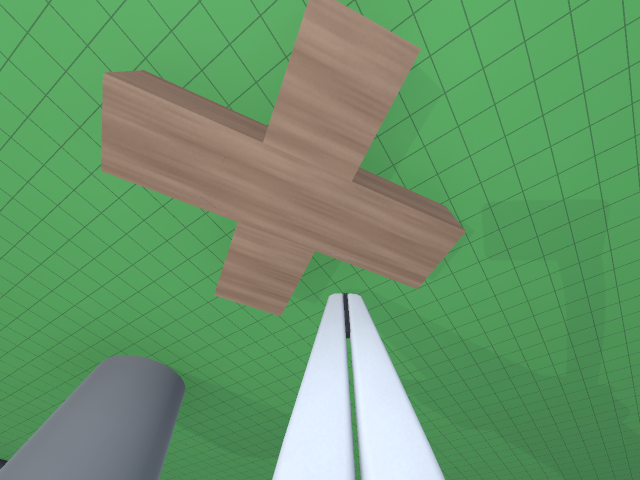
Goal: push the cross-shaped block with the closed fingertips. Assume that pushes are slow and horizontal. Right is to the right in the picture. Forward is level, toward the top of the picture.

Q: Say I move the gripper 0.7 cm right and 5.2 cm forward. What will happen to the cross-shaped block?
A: It slides, and turns counterclockwise by about 25° (seen from above).
